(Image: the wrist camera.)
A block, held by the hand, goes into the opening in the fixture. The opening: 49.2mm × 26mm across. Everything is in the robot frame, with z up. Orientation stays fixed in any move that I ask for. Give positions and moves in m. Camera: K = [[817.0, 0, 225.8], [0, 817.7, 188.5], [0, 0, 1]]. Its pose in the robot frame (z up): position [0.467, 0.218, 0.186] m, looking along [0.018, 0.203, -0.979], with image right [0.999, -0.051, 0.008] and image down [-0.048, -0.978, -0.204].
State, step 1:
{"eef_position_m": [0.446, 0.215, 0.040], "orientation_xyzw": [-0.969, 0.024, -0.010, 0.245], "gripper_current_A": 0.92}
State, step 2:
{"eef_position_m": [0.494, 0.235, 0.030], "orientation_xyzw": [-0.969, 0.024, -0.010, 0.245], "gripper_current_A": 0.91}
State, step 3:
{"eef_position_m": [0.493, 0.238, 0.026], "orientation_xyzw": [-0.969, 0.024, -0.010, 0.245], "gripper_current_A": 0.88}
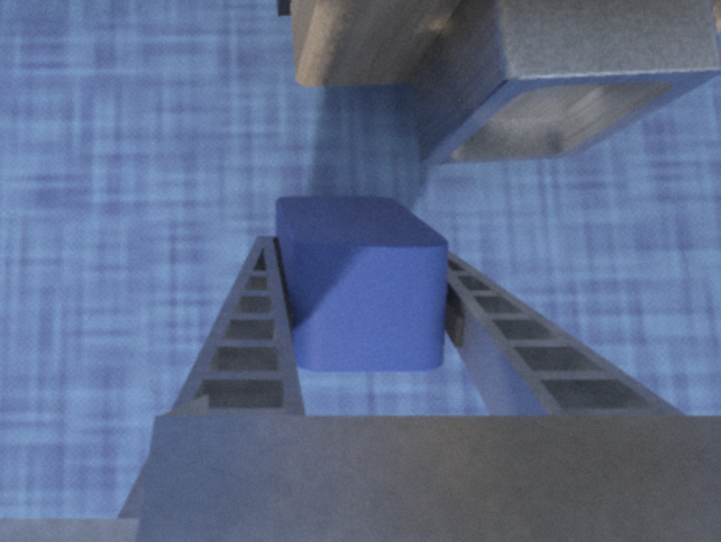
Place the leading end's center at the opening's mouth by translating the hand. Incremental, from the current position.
[0.039, 0.016, -0.002]
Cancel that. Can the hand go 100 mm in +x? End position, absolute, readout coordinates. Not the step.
[0.593, 0.238, 0.026]
